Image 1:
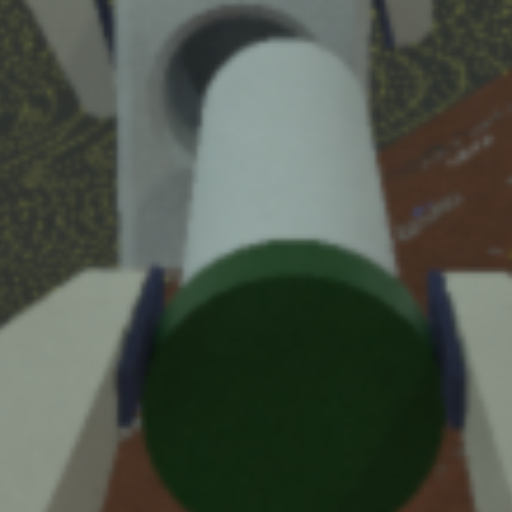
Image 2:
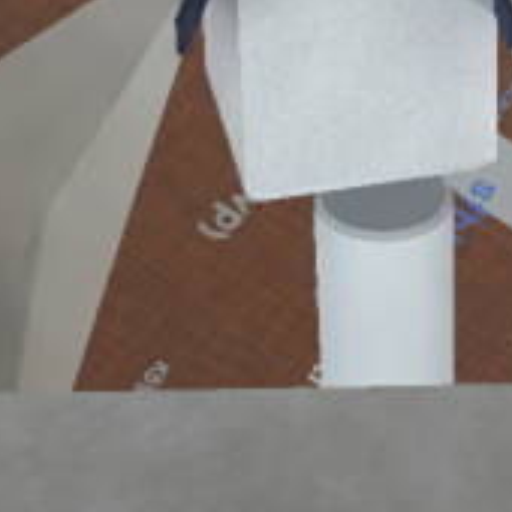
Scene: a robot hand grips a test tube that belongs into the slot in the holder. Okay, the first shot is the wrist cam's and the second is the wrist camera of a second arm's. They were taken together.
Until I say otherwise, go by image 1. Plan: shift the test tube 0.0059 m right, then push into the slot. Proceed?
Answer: No. That move goes the wrong way. Tilt the test tube's tail end 5 degrees up in the image, pivoting on its tip. Shift the test tube 0.0059 m left. Then slide it straight in.
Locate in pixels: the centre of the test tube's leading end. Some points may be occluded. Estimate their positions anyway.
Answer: x=284, y=116
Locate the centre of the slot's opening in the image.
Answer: x=242, y=98
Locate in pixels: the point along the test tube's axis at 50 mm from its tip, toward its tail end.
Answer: x=289, y=261
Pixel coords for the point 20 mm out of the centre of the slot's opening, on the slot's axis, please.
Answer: x=235, y=131
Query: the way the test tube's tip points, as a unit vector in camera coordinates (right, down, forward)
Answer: [-0.01, -0.30, 0.95]
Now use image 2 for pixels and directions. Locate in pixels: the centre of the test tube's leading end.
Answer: x=383, y=192
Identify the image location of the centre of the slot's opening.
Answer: x=344, y=135
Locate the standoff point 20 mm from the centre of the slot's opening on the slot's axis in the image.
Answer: x=347, y=255
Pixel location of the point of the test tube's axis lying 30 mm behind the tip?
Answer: x=386, y=353
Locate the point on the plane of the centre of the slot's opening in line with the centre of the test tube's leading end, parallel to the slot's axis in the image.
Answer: x=382, y=129
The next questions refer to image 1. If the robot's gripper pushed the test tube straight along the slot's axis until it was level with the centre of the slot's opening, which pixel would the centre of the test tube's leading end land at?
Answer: x=286, y=100
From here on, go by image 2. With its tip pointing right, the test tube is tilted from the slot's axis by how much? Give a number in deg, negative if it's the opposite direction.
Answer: 0
